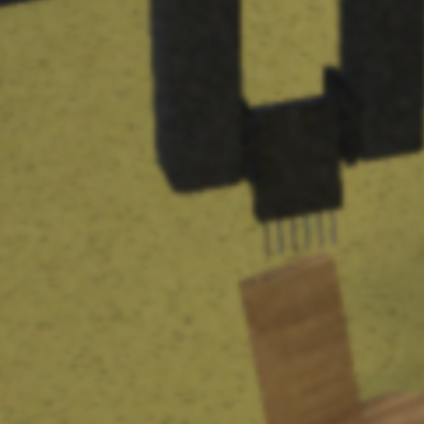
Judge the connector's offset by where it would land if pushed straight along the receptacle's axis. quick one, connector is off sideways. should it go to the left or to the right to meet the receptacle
to the left
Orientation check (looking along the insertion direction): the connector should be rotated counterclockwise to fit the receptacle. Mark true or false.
True
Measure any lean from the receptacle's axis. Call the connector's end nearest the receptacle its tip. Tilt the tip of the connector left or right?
Right
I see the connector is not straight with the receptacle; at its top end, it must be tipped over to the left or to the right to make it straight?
It must be tipped to the left.
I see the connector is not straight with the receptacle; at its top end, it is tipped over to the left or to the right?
It is tipped to the right.
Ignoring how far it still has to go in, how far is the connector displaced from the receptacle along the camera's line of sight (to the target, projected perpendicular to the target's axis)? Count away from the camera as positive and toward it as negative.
+3.1 mm
